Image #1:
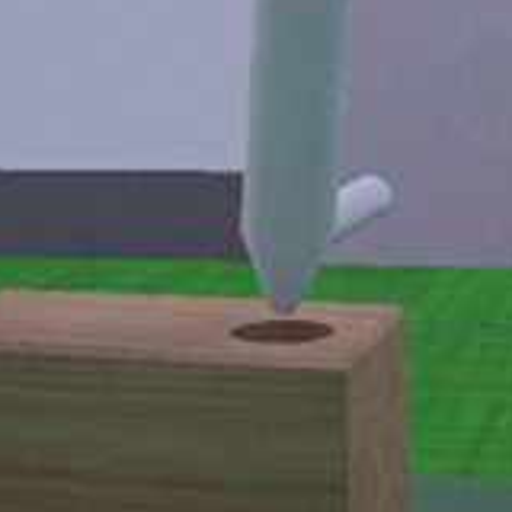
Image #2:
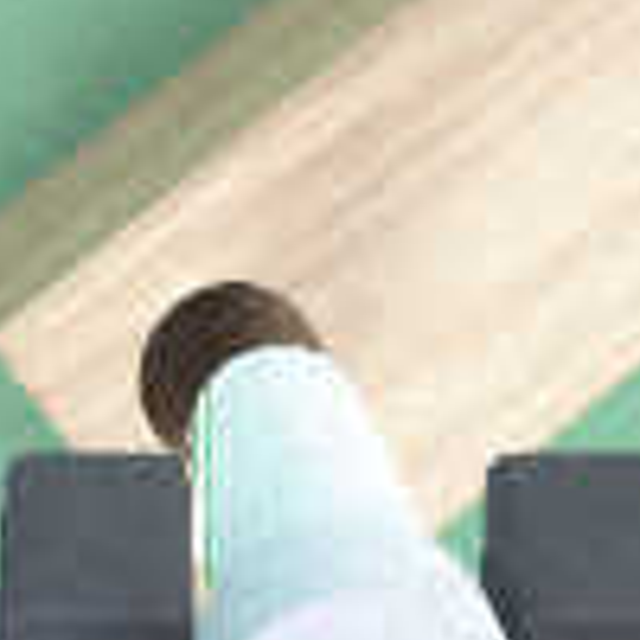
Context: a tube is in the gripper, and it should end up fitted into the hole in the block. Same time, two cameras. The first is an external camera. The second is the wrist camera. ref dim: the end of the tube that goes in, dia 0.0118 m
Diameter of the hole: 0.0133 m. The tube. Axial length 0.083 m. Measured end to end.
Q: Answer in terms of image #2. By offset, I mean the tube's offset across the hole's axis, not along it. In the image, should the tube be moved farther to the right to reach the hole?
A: No
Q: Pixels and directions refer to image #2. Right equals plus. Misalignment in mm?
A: 2.4 mm
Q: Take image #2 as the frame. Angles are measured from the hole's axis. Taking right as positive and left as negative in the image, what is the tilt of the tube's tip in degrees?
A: 9°
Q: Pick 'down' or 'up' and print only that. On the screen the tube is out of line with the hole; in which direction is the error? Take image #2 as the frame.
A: down
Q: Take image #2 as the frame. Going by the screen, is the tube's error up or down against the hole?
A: The error is down on the screen.
